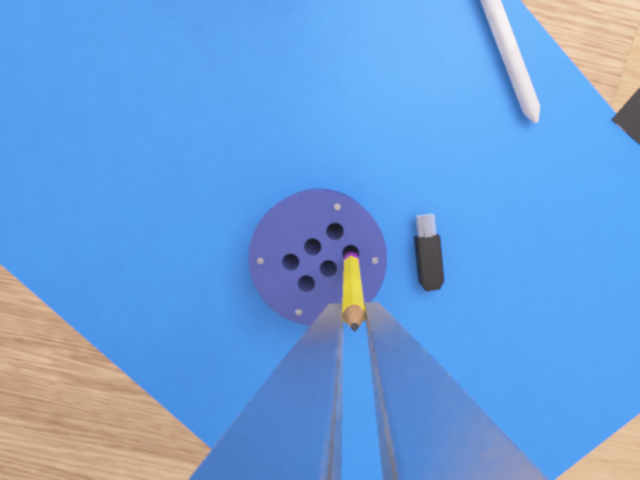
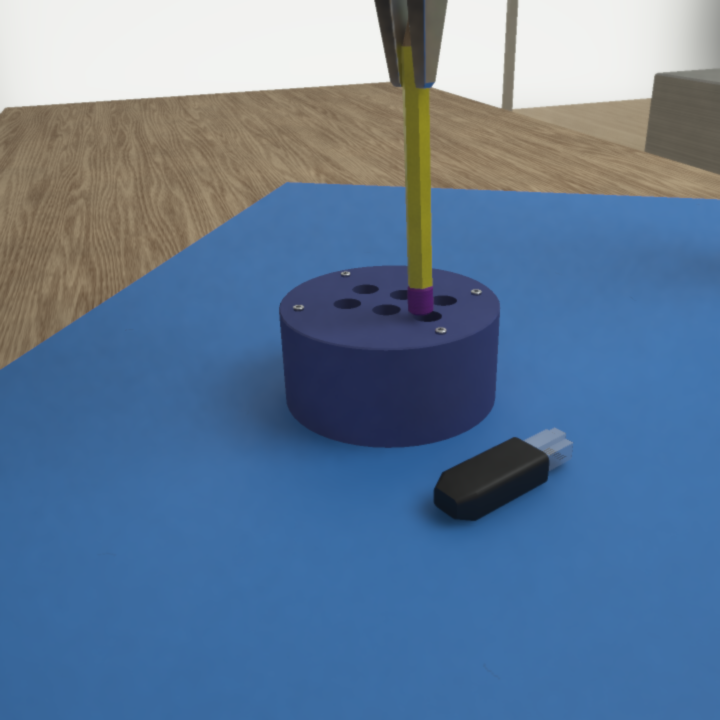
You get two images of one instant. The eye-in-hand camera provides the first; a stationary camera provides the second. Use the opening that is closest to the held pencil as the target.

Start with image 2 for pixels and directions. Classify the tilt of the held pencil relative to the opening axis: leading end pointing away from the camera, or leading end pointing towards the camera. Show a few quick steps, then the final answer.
Leading end at [420, 312]
50 mm back along its center line: [417, 175]
If it were straight, that would be at [421, 176]
The difference has a component of 1.5 px away from the camera
At about 0.67 px/mm, that's 1.5 / 0.67 = 2.2 mm
Its tail end leans asin(2.2 / 50) = 3° that way, so its leading end points towards the camera
=> towards

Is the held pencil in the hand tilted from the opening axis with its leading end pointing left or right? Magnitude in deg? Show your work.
Leading end at [420, 312]
50 mm back along its center line: [417, 175]
If it were straight, that would be at [421, 176]
The difference has a component of 3.8 px left
At about 2.92 px/mm, that's 3.8 / 2.92 = 1.3 mm
Its tail end leans asin(1.3 / 50) = 1° that way, so its leading end points right
=> right, 1°

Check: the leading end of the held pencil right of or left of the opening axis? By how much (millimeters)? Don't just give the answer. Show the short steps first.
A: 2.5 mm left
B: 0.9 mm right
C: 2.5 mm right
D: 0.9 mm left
Leading end at [420, 312], opening at [427, 316]
Gap along the axis ≈ 2.5 mm
Pushed straight in, it lands at [420, 318]
Its miss has a component of 6.8 px left
Scale that way ≈ 2.69 px/mm
Offset = 6.8 / 2.69 = 2.5 mm
=> A

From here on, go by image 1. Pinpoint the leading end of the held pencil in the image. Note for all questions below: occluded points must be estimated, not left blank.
[351, 259]

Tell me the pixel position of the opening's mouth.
[350, 253]

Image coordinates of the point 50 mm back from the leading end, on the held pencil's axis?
[352, 282]

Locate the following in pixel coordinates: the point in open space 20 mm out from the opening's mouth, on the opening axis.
[352, 260]

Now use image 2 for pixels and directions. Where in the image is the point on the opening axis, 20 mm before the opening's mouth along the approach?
[428, 265]

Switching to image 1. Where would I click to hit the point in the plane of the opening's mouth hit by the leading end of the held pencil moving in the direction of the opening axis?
[351, 258]

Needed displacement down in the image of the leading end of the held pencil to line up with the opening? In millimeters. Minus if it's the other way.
-3.3

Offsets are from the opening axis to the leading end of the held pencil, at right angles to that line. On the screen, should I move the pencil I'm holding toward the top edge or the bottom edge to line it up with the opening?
top
